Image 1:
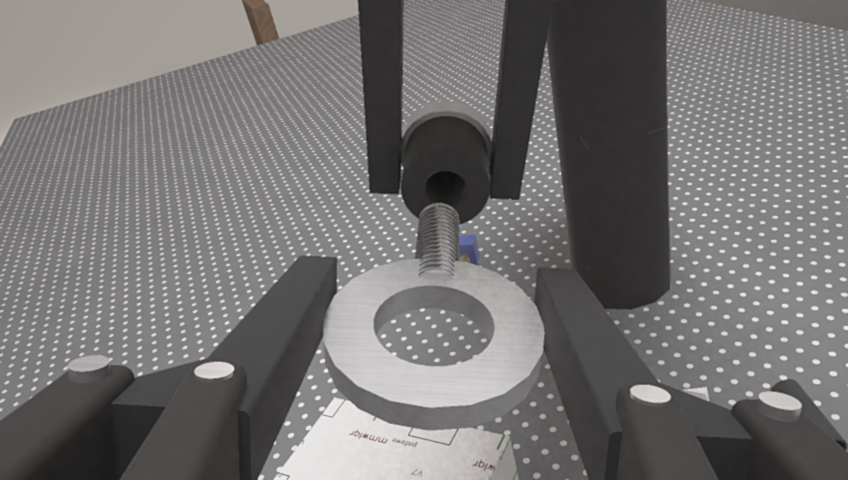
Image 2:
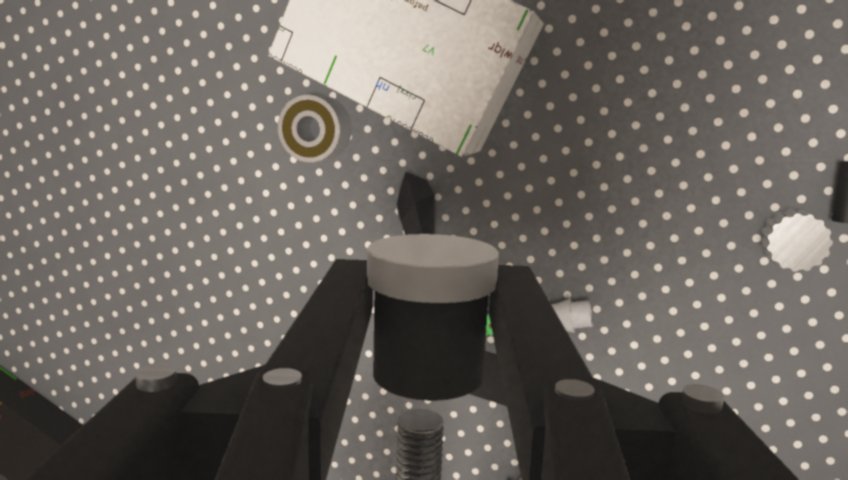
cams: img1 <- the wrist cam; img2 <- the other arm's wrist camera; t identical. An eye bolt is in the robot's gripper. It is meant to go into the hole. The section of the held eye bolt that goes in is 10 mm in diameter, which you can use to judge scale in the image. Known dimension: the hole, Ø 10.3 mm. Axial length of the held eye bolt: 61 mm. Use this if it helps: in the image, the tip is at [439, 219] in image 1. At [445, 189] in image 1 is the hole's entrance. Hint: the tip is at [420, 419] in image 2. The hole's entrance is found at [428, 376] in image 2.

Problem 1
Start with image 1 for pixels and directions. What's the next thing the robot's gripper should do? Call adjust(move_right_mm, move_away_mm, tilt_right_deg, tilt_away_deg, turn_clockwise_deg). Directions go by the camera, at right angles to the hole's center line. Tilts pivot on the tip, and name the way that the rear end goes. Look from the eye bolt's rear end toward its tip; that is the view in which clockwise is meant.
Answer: adjust(1.3, -2.1, 0, -1, 0)
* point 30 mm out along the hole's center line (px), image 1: [443, 259]
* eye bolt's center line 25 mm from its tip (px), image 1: [435, 284]
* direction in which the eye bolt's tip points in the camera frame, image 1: [0.04, -0.57, 0.82]
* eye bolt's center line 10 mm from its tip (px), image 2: [419, 461]
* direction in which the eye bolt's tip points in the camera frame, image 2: [0.04, -0.97, -0.24]
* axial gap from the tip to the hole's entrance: 10.7 mm
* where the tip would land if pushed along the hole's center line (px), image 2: [422, 371]
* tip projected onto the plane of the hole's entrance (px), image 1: [439, 197]
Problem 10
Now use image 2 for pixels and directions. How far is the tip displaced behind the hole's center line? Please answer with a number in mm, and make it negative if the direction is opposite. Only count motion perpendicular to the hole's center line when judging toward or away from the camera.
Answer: 2.1
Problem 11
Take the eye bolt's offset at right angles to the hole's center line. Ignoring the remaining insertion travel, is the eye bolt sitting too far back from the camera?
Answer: Yes.
